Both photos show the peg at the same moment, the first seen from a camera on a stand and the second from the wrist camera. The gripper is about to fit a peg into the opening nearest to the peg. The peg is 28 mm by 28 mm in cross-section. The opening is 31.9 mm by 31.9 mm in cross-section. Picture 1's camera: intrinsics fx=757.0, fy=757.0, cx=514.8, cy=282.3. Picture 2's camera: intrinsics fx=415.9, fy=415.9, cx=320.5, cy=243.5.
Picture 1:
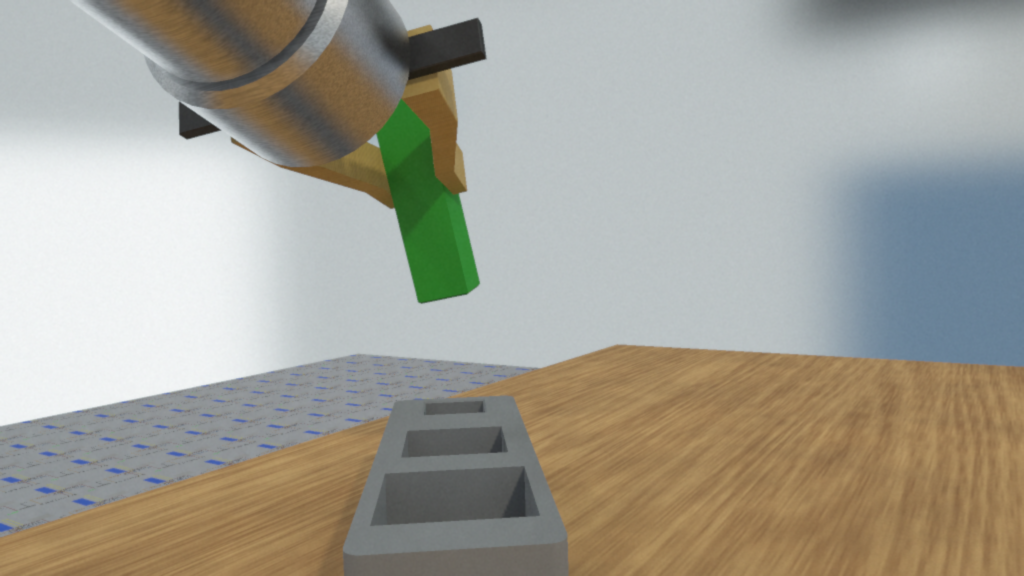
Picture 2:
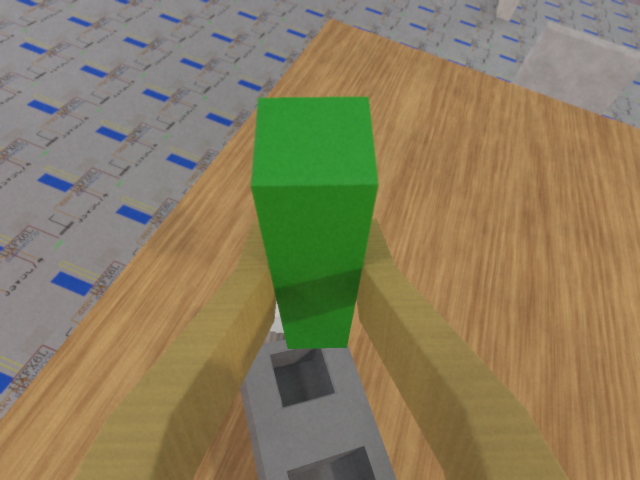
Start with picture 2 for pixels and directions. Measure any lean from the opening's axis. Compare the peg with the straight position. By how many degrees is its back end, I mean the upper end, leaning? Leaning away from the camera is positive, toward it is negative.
-9.5°

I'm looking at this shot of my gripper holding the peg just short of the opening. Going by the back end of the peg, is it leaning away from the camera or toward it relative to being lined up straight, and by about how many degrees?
Toward the camera, 9.5°

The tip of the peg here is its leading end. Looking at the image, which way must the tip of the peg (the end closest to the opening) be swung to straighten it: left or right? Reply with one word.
left

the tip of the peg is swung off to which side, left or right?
right

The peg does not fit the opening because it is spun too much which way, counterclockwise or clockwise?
clockwise

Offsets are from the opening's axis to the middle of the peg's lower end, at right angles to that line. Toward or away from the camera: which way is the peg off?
Away from the camera

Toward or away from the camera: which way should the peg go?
Toward the camera

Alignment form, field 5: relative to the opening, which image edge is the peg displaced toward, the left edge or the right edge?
Left edge

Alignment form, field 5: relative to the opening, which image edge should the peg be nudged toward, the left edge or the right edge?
Right edge

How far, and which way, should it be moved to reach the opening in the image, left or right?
3.0 mm right
